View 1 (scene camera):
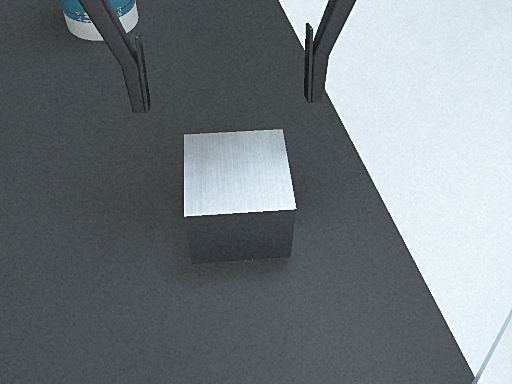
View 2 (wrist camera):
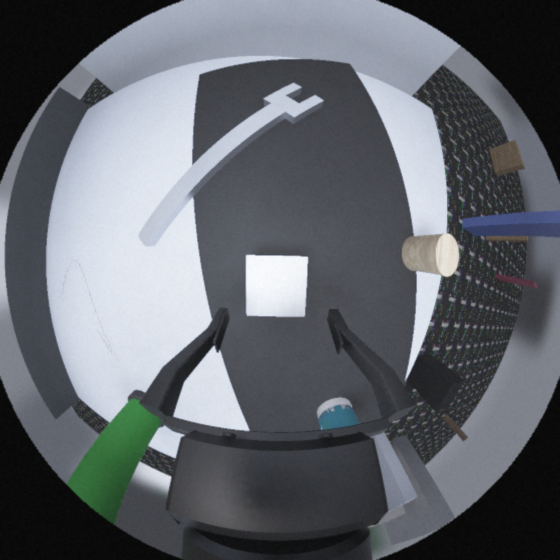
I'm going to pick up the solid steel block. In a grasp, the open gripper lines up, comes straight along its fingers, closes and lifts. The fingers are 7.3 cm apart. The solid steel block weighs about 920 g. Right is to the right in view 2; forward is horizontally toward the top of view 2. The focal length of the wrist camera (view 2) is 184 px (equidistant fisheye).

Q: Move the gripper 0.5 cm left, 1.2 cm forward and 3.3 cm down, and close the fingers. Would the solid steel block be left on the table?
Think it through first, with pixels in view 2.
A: Open fingertips: [232, 289] and [314, 290]
Their height above the table: 4.0 cm
Way in: clear.
The fingers overlap it by 0.4 cm from their tips.
Width at the pads: 5.1 cm
Once gripped, the pads press on it head-on.
Weight: about 920 g
Center of mass: [276, 283]
The pads can hold that.
Answer: No
